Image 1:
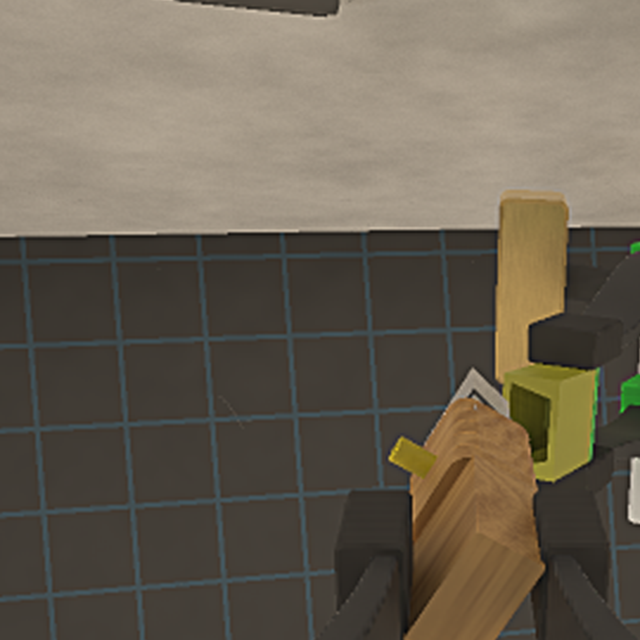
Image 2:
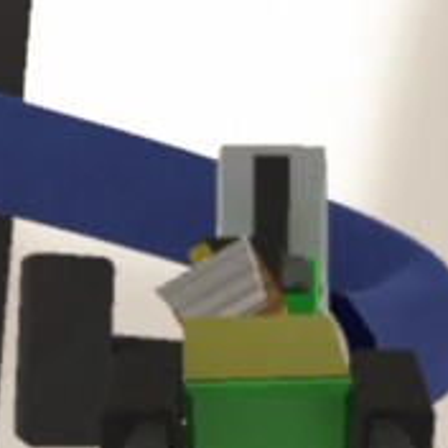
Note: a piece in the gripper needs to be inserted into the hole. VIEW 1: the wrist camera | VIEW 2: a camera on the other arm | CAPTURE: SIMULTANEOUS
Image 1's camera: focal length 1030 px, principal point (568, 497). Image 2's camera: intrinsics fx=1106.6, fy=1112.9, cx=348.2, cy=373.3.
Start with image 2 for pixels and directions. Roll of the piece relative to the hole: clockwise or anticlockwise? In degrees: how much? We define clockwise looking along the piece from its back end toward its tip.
Clockwise, 30 degrees
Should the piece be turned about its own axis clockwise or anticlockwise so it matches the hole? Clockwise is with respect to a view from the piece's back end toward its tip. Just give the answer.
Anticlockwise
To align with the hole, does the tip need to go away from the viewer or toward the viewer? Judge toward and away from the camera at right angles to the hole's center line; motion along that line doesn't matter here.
Away
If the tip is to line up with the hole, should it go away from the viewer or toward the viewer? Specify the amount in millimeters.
Away, 3 mm
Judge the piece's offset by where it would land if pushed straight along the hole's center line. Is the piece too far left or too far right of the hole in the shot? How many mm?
Left, 5 mm
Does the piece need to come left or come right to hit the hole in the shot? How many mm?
Right, 5 mm
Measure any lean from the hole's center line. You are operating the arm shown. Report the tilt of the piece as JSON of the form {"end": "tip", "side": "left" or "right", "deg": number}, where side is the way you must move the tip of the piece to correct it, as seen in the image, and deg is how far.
{"end": "tip", "side": "right", "deg": 4}
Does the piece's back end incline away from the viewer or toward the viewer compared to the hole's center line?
Away
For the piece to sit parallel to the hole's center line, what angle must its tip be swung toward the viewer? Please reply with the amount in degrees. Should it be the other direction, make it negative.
-29
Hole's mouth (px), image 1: (528, 427)
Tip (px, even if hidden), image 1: (468, 417)
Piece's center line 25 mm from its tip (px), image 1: (470, 467)
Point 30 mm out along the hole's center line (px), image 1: (461, 455)
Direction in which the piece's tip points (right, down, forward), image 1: [-0.10, -0.41, 0.91]
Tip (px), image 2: (213, 286)
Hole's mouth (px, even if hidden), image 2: (256, 356)
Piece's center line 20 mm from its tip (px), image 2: (224, 300)
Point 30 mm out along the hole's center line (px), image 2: (244, 284)
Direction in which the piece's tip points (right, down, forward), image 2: [0.01, -0.05, -1.00]
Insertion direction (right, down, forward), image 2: [0.14, 0.42, -0.89]
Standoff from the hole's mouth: 23 mm
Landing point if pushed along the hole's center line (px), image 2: (218, 340)
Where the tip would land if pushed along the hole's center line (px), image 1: (518, 399)
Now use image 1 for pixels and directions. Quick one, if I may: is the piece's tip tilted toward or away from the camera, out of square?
Away
